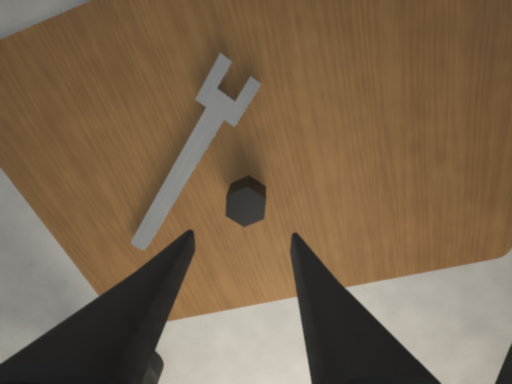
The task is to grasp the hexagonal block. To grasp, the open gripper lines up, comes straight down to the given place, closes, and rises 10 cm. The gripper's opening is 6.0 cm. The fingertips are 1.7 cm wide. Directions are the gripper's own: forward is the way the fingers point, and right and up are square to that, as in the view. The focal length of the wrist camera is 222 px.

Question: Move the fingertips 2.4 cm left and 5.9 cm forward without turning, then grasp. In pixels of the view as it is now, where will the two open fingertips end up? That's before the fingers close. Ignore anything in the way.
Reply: [186, 198] and [255, 200]

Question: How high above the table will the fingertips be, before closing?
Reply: 1.3 cm

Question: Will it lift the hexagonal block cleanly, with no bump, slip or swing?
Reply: No.

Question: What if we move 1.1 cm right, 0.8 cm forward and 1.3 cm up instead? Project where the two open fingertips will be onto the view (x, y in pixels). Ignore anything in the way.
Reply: [214, 215] and [309, 217]

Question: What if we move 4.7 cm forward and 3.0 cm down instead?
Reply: [213, 236] and [281, 239]

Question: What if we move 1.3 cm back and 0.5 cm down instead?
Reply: [189, 260] and [292, 264]

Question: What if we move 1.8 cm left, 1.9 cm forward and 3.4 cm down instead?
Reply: [182, 261] and [261, 264]
